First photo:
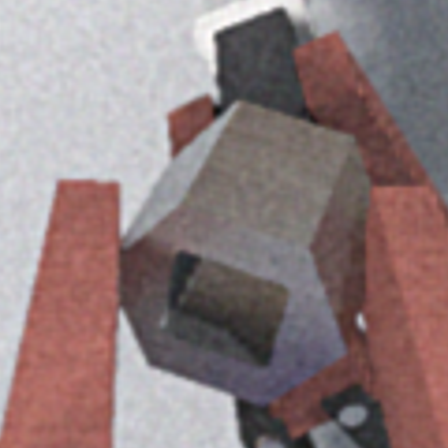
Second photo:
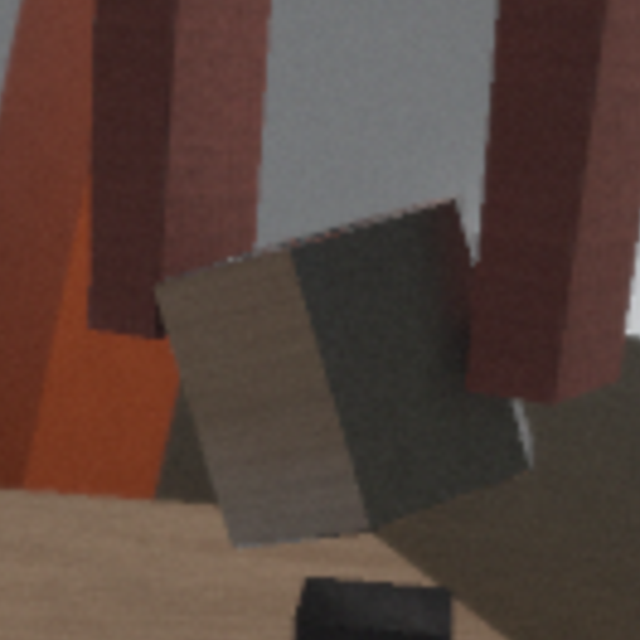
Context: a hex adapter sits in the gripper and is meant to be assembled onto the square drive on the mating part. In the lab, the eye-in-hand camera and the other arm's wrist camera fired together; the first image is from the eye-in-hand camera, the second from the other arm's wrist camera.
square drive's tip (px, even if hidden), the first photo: (286, 199)
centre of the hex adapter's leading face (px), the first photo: (277, 198)
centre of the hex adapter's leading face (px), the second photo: (387, 493)
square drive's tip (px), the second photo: (376, 604)
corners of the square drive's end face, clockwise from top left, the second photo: (305, 575), (453, 588), (454, 636), (292, 621)
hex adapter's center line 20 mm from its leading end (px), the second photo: (321, 263)
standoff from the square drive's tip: 8.0 mm
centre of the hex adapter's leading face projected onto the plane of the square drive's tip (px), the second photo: (380, 585)
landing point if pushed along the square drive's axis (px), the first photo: (272, 166)

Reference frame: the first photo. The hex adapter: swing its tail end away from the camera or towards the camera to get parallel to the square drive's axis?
towards

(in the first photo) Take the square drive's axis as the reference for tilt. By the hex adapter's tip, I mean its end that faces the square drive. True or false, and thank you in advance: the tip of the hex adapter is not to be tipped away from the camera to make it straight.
False

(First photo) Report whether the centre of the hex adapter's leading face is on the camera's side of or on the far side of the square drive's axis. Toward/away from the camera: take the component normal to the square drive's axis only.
camera's side

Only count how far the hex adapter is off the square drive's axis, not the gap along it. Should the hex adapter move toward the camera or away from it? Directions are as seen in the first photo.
away

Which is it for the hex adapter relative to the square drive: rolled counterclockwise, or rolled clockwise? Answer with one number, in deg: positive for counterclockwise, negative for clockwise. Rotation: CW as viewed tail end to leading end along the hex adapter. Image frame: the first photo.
-33

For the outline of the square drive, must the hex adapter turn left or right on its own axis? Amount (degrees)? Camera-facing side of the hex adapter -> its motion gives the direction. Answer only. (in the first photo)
left, 33°

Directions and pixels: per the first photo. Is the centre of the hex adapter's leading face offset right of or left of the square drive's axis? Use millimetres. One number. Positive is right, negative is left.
-1.1

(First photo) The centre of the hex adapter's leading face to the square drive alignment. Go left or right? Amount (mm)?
right, 1.1 mm

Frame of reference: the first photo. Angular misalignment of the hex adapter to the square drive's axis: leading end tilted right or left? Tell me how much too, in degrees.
right, 20°

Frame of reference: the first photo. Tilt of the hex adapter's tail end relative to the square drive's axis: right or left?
left
